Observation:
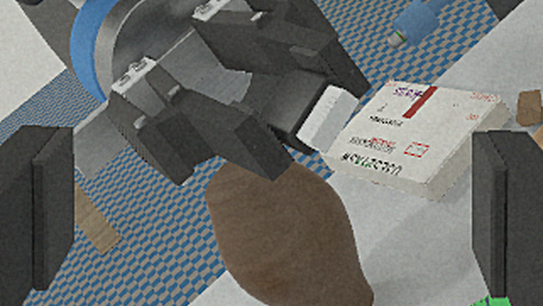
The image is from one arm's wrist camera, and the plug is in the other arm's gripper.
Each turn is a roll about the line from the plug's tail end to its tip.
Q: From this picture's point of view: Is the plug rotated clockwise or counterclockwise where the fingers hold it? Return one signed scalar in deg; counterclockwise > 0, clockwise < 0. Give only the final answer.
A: +14

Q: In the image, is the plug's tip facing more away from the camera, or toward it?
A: Toward
